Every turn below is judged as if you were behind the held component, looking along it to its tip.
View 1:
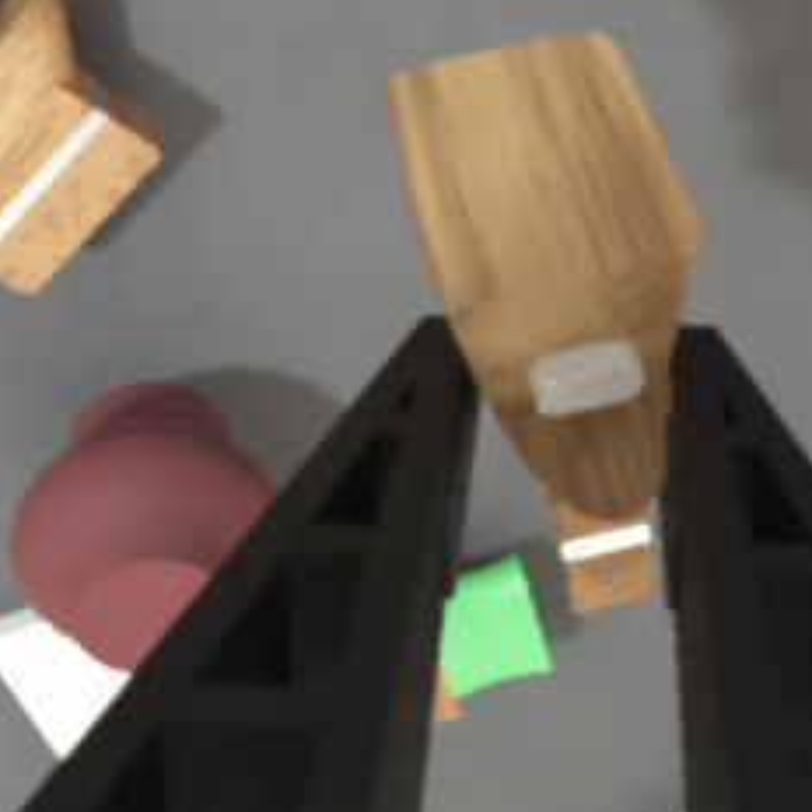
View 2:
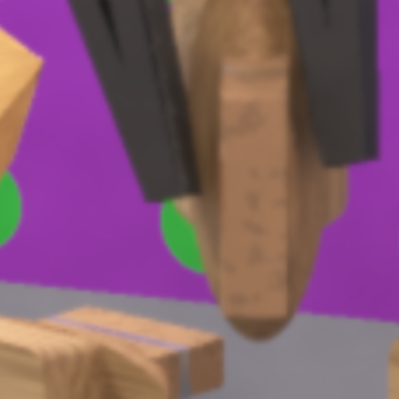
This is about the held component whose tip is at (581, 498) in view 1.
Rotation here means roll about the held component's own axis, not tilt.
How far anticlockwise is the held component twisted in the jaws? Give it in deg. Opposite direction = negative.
14.2
